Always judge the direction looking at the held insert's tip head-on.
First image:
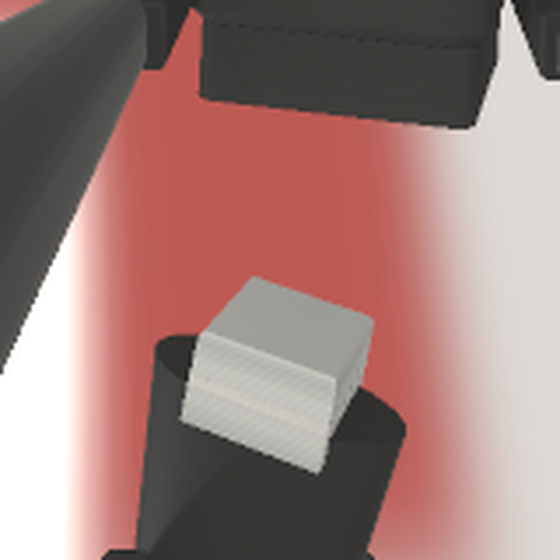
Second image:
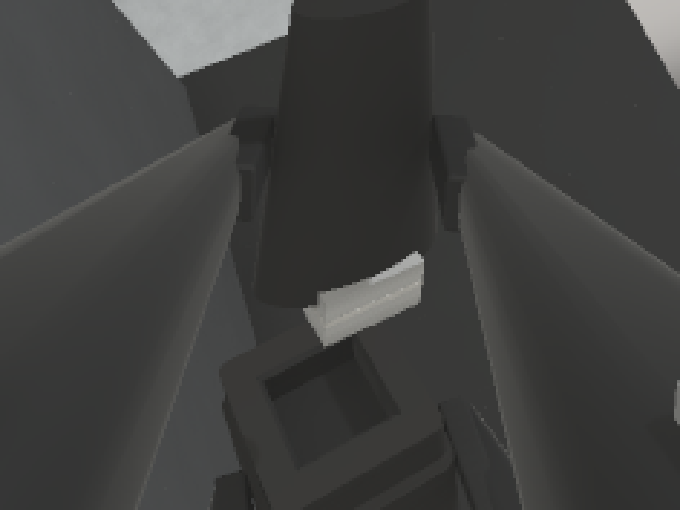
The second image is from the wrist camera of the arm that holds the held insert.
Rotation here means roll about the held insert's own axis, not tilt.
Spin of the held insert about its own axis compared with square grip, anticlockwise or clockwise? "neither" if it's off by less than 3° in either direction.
clockwise
